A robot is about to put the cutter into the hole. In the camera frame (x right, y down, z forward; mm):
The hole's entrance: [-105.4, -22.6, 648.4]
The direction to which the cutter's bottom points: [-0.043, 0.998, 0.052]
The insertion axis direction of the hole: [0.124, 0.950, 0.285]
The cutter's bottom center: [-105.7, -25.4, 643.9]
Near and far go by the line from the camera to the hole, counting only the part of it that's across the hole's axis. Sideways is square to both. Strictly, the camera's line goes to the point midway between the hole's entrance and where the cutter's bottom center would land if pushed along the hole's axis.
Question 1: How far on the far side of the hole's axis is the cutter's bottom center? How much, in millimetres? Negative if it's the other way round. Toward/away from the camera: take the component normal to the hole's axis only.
-3

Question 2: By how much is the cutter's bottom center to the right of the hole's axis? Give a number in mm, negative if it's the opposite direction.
-1

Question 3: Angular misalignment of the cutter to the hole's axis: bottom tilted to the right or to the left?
left

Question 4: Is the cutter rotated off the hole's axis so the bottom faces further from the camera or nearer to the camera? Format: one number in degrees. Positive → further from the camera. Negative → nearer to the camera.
-12
